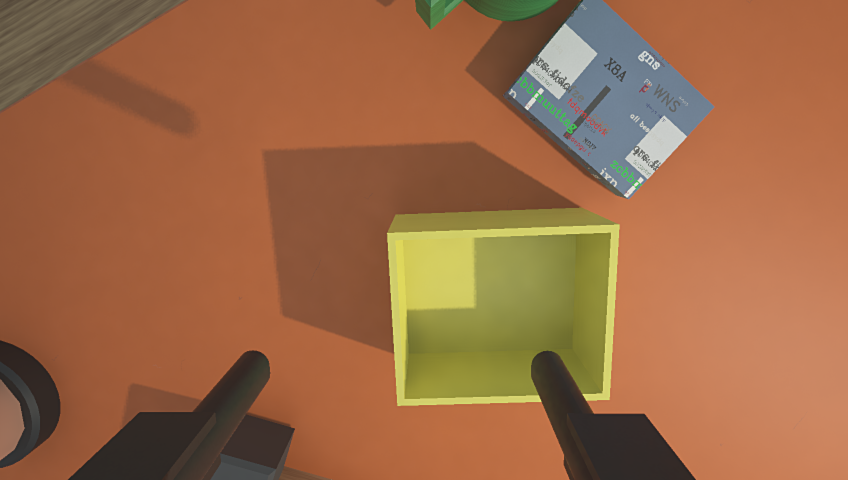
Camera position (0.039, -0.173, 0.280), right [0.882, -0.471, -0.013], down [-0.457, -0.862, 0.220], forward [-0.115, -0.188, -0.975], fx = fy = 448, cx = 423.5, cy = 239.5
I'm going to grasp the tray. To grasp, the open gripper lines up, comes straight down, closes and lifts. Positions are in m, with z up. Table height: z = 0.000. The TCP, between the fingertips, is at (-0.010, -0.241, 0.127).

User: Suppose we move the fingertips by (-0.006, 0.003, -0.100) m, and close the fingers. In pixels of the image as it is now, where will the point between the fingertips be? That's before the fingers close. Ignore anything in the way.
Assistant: (400, 283)

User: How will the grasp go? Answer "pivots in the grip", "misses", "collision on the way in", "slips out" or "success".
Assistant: success

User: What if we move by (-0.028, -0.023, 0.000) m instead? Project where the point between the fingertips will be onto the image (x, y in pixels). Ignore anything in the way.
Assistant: (365, 443)
